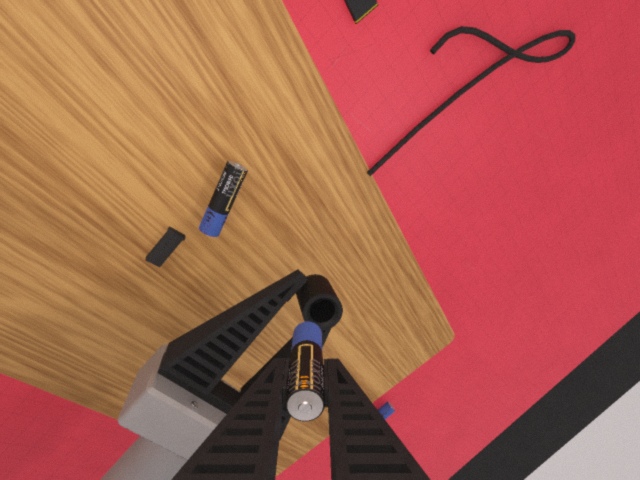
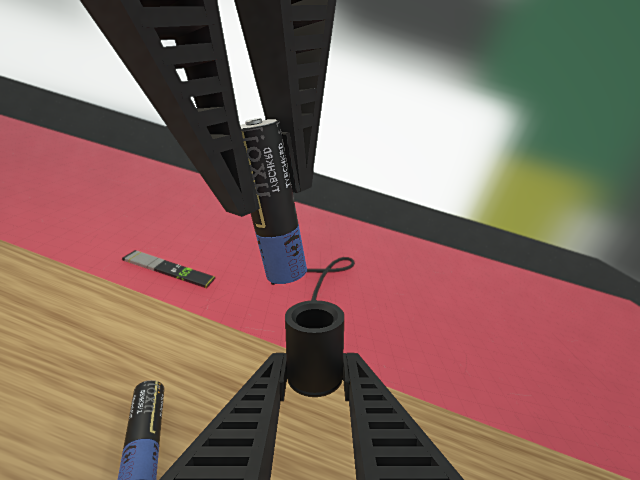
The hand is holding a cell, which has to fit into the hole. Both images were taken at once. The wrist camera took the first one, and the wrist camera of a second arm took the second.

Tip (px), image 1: [307, 334]
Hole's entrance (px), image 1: [323, 312]
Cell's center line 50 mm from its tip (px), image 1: [305, 405]
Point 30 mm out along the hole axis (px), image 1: [335, 341]
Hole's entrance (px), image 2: [314, 315]
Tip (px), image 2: [286, 273]
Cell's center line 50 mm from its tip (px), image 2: [254, 123]
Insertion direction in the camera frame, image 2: [0.00, 0.94, 0.34]
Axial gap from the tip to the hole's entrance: 21.8 mm
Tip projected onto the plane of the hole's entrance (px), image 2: [288, 327]
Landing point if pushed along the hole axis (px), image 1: [301, 313]
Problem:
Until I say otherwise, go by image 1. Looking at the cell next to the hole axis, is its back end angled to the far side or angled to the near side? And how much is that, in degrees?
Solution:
Near side, 5°
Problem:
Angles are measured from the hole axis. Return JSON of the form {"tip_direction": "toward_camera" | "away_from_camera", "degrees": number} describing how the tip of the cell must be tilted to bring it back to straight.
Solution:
{"tip_direction": "toward_camera", "degrees": 5}
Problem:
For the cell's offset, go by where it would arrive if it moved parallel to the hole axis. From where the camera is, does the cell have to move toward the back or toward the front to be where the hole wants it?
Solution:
back
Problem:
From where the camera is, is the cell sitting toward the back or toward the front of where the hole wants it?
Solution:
front
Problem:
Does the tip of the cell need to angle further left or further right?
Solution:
Further left
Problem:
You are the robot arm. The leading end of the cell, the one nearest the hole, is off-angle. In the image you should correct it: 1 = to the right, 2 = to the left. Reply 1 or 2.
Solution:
2
